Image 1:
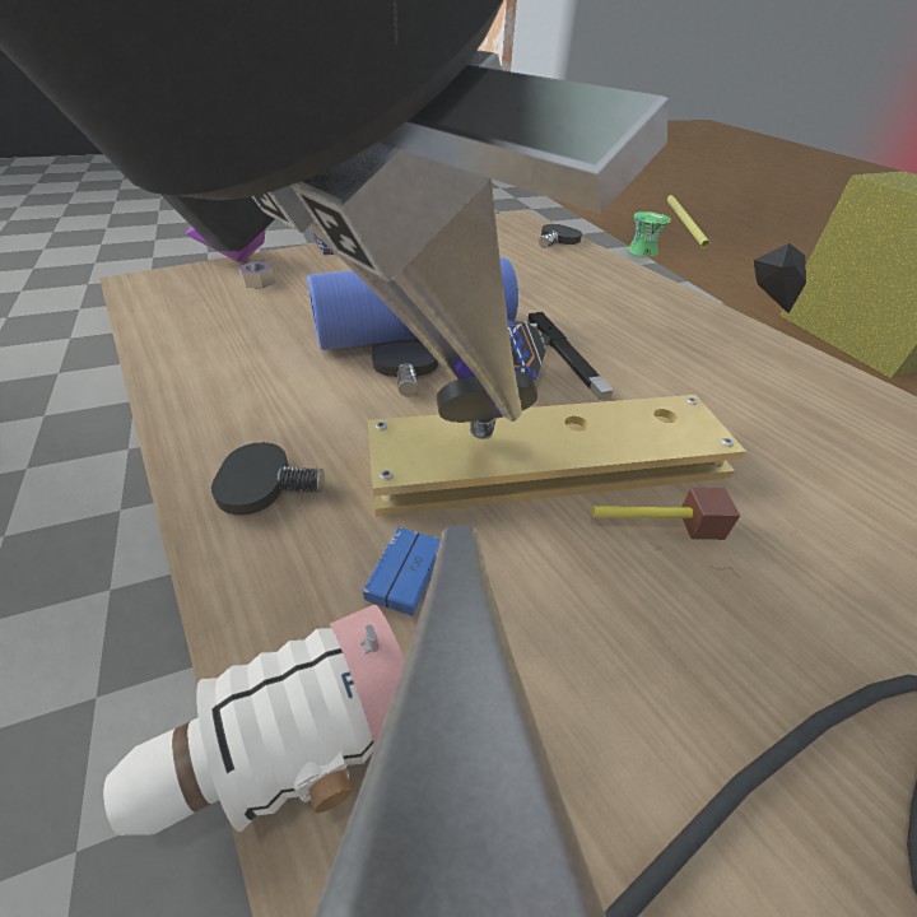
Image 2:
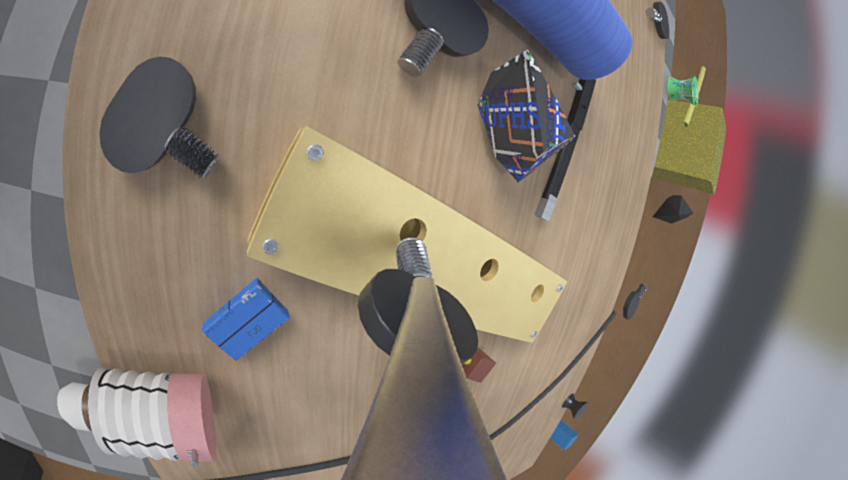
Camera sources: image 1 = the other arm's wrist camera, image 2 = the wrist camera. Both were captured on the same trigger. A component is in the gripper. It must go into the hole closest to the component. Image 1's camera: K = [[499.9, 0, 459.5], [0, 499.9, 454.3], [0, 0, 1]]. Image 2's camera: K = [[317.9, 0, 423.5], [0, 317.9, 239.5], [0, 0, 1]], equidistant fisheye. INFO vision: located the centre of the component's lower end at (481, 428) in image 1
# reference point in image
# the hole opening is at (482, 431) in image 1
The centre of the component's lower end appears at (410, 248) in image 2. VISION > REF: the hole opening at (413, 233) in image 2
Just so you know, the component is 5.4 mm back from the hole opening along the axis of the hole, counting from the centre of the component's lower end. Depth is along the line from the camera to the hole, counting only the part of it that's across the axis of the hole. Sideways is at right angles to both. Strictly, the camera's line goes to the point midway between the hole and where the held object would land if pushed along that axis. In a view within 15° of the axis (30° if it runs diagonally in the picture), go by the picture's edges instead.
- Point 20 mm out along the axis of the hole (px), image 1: (486, 392)
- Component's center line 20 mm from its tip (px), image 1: (485, 407)
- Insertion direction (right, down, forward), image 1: [-0.04, 0.74, 0.67]
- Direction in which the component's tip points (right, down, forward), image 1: [-0.02, 0.34, 0.94]
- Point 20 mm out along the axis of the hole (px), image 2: (445, 253)
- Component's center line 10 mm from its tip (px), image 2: (414, 271)
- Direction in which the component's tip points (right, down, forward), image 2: [-0.14, -0.64, 0.75]
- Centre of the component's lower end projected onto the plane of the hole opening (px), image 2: (403, 243)
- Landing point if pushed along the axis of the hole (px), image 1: (480, 438)
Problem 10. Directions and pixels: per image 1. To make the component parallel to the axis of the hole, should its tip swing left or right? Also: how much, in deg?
2° right
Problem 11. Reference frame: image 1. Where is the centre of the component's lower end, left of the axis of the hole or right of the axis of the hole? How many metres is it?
0.000 m
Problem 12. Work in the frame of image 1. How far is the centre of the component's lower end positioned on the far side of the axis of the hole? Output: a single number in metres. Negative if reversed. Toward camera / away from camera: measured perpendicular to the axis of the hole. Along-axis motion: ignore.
-0.005
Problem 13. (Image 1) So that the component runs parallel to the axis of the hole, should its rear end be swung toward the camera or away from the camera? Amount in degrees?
28° away
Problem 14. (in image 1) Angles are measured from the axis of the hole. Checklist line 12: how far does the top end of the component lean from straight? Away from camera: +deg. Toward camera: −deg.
-28°
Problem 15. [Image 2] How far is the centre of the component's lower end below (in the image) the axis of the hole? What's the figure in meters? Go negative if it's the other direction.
+0.005
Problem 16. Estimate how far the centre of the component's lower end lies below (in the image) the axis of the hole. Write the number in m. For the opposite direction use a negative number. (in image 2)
+0.005
